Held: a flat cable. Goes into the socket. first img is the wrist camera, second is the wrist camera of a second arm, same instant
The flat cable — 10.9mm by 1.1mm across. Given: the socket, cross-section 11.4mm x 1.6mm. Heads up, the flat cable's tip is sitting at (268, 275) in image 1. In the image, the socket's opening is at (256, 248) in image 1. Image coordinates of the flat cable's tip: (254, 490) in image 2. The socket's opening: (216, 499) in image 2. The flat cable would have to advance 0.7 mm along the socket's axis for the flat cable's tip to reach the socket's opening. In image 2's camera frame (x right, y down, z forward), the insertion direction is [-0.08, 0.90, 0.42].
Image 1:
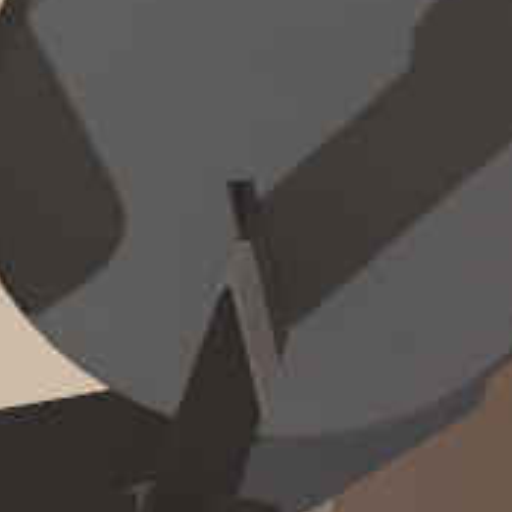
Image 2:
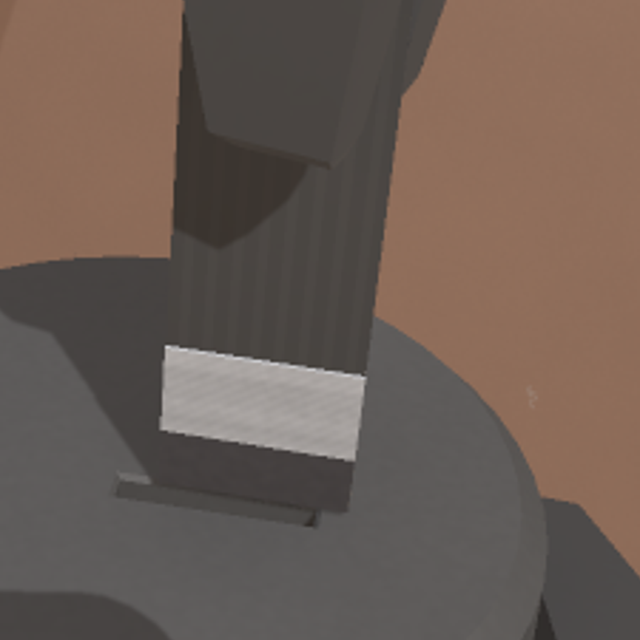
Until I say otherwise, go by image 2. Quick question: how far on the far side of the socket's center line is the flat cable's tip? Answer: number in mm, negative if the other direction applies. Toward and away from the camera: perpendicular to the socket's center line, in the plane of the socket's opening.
0
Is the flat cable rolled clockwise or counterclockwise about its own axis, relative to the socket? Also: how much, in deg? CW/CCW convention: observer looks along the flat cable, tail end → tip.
clockwise, 1 degree
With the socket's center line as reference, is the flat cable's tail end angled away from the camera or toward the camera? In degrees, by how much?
toward, 6 degrees
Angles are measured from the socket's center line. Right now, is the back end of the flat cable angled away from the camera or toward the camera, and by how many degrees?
Toward the camera, 6 degrees
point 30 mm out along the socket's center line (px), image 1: (216, 503)
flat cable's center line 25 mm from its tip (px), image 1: (196, 488)
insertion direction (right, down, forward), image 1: [0.05, -0.44, 0.90]
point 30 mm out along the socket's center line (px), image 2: (257, 22)
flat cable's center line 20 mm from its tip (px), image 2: (279, 208)
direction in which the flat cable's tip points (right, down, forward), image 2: [-0.07, 0.85, 0.52]
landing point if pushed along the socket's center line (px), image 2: (253, 499)
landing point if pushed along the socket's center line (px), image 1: (268, 270)
